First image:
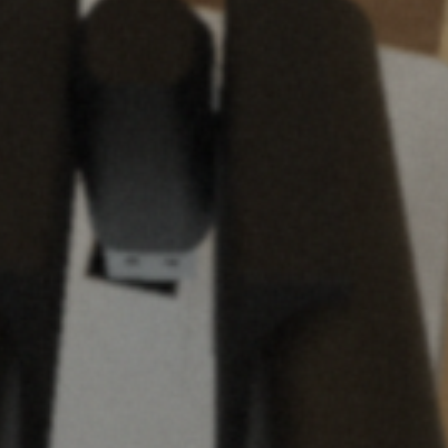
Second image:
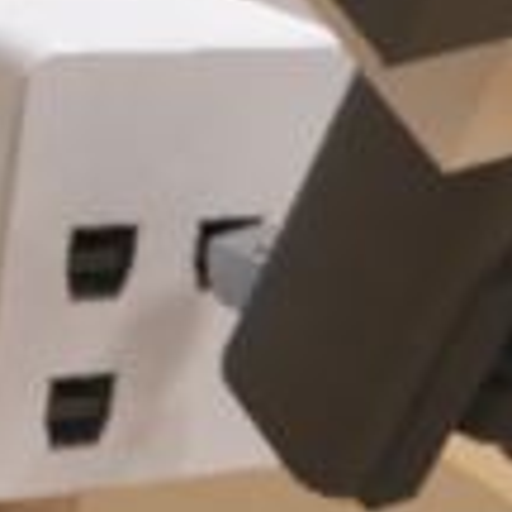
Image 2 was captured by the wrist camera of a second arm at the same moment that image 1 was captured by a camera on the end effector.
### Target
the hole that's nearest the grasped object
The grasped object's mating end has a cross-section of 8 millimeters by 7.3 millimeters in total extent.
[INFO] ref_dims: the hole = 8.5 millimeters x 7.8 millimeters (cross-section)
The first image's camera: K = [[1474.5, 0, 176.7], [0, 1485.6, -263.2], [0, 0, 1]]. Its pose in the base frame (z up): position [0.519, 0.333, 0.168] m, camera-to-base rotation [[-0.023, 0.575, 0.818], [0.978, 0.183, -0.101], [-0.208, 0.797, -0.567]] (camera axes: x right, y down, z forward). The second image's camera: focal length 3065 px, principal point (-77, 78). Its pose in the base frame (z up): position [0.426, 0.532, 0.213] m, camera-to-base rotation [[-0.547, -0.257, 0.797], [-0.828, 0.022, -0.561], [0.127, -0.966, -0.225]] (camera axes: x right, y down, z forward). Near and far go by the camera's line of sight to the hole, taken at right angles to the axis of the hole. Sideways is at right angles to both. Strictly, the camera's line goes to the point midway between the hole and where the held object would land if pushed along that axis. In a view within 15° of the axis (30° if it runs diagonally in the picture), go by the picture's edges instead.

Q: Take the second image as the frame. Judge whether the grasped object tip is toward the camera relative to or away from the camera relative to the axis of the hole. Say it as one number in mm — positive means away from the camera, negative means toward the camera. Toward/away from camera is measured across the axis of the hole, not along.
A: -1.6
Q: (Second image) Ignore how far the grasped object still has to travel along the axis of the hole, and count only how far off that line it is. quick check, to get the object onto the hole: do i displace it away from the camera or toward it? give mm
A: away from the camera, 1.6 mm
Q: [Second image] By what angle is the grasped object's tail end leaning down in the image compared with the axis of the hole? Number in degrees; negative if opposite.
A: -0.8
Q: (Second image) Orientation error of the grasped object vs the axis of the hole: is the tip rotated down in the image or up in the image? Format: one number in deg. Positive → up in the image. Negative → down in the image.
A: -0.8
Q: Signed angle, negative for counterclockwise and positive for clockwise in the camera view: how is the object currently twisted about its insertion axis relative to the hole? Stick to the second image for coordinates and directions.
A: -10.2°
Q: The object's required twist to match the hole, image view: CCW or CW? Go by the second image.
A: CW
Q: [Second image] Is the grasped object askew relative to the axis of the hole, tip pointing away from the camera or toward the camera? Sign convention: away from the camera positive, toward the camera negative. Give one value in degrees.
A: -1.9
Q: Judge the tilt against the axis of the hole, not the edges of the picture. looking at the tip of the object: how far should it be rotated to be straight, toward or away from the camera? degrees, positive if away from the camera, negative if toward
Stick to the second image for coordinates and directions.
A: +1.9°
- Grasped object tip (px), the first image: (155, 239)
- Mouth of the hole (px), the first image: (139, 244)
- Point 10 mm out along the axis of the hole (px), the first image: (139, 211)
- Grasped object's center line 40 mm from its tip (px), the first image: (141, 66)
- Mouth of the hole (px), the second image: (226, 253)
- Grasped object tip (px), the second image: (237, 262)
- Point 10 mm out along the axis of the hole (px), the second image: (286, 283)
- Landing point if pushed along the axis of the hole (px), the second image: (214, 251)
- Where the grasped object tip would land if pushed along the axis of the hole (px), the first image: (154, 251)
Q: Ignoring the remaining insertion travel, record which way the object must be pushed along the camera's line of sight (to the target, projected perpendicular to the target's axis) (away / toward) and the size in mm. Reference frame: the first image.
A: Away, 0.6 mm
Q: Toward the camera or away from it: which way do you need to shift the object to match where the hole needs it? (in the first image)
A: Away
